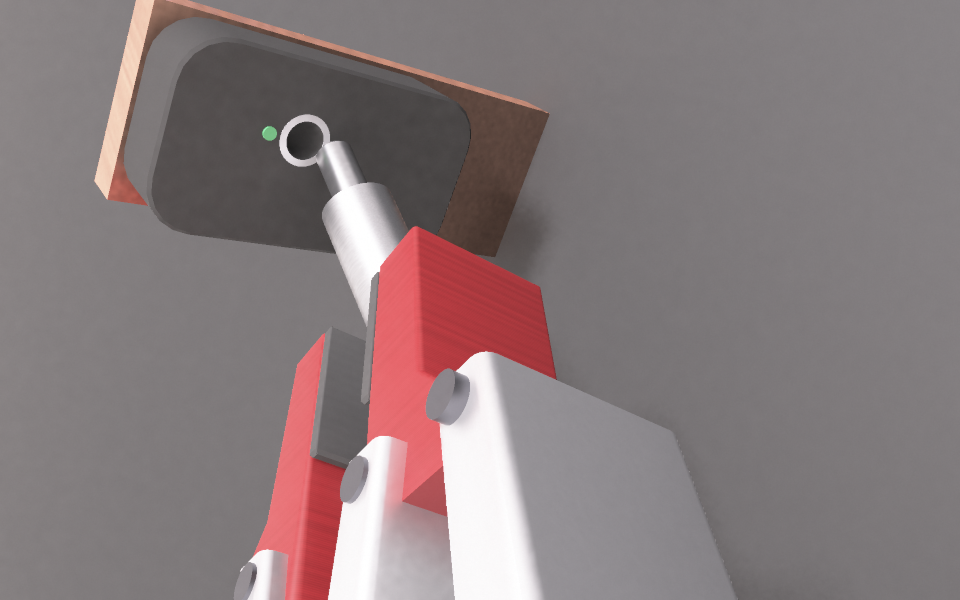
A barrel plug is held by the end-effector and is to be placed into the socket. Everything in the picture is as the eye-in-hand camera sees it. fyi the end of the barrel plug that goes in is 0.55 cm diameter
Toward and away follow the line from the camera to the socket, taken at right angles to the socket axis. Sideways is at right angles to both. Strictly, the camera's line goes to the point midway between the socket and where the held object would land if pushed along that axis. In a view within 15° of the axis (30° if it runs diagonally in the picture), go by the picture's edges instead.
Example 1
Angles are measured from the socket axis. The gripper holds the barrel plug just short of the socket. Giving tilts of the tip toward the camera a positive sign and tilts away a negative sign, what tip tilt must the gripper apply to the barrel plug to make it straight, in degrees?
-17°
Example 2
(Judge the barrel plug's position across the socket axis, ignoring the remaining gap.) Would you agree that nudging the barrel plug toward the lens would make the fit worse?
No
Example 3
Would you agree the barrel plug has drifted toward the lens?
No
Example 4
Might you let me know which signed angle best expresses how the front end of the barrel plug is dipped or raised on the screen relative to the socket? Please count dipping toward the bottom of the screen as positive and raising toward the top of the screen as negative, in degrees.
-23°
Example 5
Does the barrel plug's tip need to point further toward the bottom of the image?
Yes
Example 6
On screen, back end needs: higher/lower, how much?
Higher, 23°
